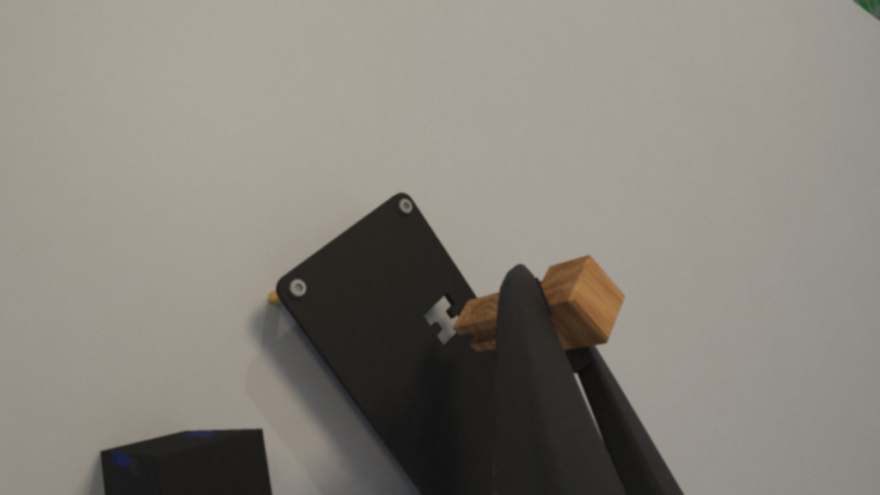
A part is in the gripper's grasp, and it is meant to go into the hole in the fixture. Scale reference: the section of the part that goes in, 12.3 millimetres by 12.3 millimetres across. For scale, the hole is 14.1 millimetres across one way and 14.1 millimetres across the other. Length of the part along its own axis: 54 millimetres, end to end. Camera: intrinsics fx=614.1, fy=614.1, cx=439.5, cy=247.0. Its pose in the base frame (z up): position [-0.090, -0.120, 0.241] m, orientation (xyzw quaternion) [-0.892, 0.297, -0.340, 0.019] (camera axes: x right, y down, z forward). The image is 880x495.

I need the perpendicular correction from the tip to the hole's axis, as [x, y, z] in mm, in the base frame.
[5.8, 1.7, 0.0]
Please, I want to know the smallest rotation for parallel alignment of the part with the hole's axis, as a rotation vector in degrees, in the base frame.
[0, 0, 0]
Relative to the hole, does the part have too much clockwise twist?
No.
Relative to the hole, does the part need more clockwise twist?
Yes.
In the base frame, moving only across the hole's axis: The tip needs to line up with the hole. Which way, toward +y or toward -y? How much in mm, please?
+y, 1.7 mm
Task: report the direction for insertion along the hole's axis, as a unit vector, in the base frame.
[0.00, 0.00, -1.00]
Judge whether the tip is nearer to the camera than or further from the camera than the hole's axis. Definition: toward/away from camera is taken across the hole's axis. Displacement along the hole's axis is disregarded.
Nearer
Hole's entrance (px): (446, 319)
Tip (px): (472, 325)
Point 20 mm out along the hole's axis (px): (482, 311)
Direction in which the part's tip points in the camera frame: [-0.60, 0.24, 0.77]
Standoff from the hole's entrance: 18.4 mm
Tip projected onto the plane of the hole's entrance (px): (439, 332)
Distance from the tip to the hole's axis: 6.0 mm
